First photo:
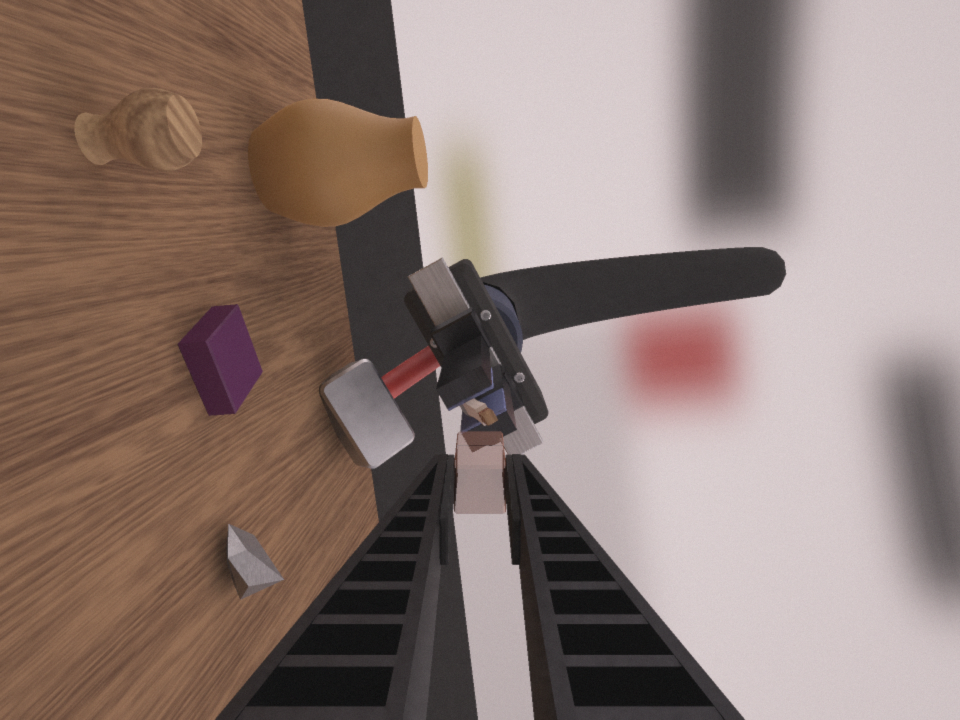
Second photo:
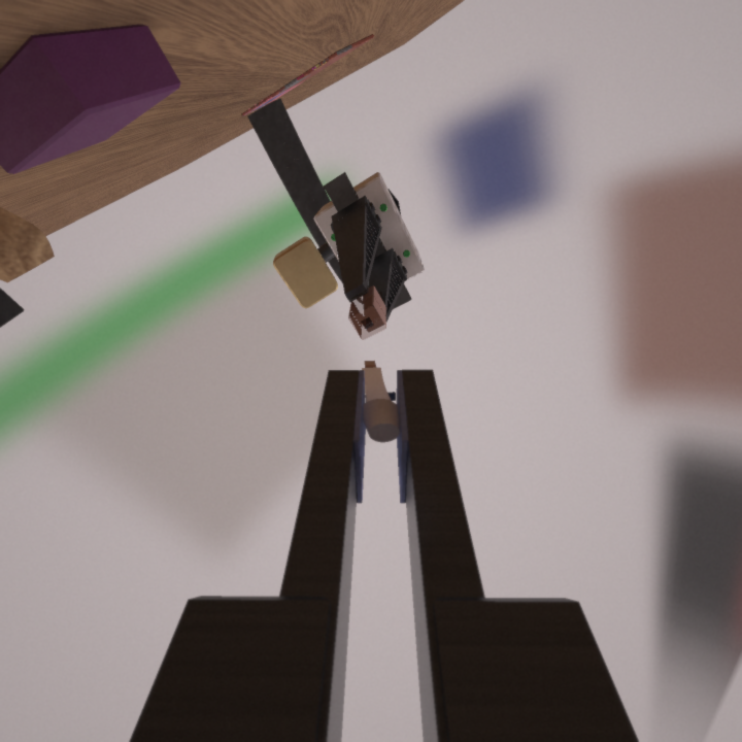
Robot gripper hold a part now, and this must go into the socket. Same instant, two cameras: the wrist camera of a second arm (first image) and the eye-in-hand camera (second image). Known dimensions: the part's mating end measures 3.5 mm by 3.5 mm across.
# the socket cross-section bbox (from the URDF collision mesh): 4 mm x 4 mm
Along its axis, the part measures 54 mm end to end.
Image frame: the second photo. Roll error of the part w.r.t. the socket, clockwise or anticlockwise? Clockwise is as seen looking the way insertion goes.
Clockwise
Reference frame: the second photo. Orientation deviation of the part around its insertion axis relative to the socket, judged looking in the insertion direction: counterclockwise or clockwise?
clockwise
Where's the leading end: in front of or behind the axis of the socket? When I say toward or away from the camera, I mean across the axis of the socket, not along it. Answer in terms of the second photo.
Behind
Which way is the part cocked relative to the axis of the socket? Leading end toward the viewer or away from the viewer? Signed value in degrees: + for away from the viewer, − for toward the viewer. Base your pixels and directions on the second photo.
14.4
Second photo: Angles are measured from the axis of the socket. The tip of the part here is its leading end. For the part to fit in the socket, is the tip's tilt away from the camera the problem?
Yes
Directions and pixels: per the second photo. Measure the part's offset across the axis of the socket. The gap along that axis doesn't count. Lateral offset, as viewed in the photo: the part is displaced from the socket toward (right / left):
Right
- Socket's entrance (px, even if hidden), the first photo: (480, 452)
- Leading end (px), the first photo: (490, 418)
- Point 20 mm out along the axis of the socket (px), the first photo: (480, 427)
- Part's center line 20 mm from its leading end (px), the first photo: (479, 411)
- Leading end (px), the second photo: (369, 365)
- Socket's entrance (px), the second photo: (367, 323)
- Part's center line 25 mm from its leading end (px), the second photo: (374, 389)
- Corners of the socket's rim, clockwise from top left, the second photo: (360, 321), (369, 317), (374, 325), (365, 329)
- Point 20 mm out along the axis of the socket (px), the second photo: (365, 345)
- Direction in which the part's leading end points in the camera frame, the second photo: [-0.06, -0.31, 0.95]
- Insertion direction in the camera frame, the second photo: [0.01, -0.53, 0.85]
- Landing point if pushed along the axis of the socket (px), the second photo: (371, 329)
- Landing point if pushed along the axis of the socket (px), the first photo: (492, 452)
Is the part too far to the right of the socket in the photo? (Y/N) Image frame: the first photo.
Y
